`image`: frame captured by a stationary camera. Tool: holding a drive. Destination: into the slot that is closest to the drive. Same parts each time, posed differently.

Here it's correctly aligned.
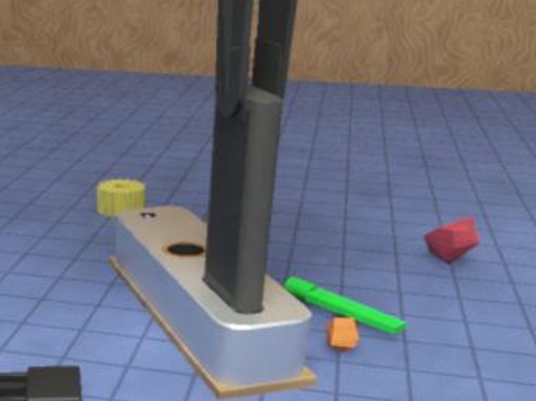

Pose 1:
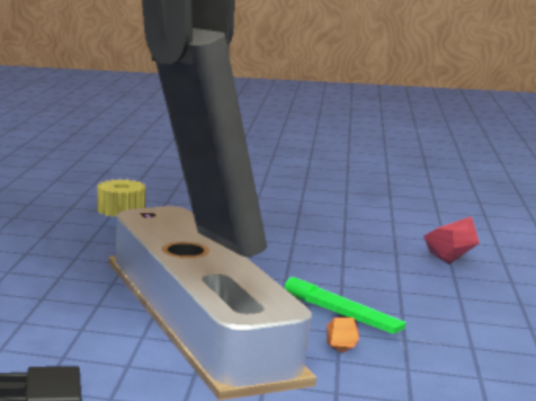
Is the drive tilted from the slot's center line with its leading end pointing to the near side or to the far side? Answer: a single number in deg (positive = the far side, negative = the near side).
8
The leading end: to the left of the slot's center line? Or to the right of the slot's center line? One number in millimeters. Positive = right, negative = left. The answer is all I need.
-2
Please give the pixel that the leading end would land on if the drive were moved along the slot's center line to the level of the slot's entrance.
[226, 294]

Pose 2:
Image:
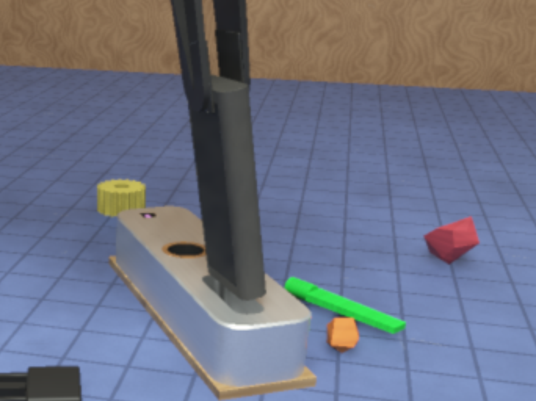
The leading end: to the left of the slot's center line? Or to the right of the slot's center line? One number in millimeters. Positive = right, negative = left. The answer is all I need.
1
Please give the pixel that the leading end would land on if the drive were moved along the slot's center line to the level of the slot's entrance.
[235, 290]

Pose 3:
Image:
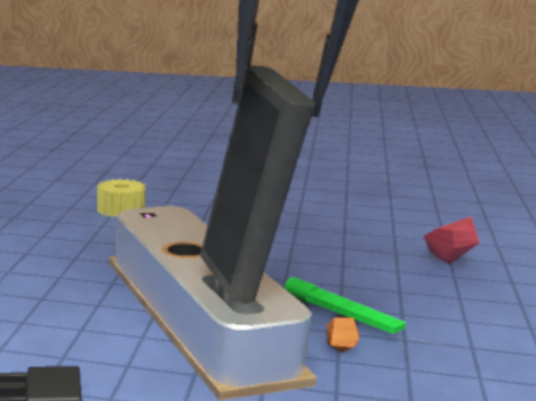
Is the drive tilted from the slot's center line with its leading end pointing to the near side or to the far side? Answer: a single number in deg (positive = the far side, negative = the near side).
6
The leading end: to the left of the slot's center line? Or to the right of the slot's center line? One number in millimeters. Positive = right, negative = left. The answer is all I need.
-3
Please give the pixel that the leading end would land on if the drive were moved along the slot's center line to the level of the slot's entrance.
[225, 288]
